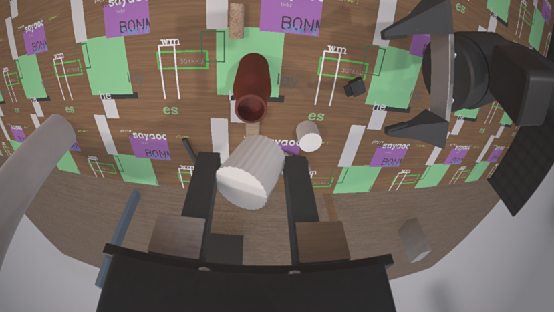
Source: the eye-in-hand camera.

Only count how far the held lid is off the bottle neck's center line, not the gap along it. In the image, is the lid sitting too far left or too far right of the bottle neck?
Right

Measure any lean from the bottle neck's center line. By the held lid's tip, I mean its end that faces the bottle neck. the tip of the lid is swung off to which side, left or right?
right

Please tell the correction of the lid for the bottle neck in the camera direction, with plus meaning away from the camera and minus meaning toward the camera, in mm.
-6.9 mm
